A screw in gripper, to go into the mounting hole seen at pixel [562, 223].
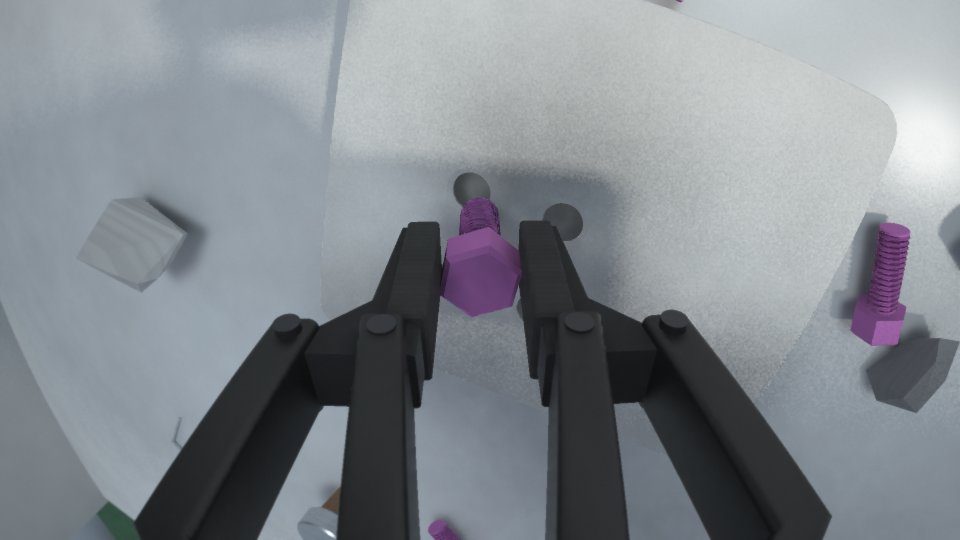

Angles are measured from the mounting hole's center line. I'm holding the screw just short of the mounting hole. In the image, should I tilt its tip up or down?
Down

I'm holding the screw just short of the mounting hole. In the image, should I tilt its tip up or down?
Down

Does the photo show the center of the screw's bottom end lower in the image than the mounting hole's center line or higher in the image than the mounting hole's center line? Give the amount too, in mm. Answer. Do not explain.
Higher, 1.0 mm

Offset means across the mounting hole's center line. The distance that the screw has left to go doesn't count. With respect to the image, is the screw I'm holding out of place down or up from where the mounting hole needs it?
up

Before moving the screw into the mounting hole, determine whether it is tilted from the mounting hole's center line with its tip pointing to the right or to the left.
Left
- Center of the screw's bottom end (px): (479, 214)
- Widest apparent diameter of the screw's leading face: 37 px
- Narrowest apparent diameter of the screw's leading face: 33 px
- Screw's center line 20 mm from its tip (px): (479, 253)
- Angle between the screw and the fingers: 0°
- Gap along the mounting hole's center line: 2.9 mm
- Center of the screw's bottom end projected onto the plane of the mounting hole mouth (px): (483, 210)
